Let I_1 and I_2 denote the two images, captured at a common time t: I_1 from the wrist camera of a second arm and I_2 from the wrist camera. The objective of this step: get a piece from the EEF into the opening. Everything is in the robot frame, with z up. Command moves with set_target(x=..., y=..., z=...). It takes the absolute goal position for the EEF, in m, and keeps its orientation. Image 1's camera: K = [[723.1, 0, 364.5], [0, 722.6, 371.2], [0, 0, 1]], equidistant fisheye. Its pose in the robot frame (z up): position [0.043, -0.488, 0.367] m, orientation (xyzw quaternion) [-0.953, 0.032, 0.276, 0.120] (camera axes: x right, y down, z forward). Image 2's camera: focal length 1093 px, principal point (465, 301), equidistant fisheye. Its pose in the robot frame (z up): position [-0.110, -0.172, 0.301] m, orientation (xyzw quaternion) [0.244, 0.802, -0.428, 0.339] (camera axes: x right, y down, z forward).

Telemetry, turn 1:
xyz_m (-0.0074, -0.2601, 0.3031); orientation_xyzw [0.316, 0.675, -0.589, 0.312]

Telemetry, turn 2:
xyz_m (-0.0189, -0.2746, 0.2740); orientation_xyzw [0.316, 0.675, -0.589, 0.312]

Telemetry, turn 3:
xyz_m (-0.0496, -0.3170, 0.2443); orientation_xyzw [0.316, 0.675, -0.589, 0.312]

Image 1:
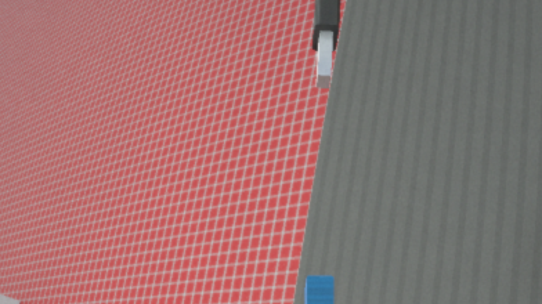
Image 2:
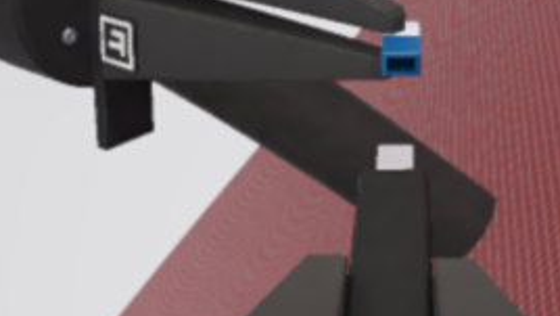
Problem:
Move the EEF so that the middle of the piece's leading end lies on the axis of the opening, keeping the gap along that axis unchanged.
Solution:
set_target(x=-0.0514, y=-0.3170, z=0.2440)
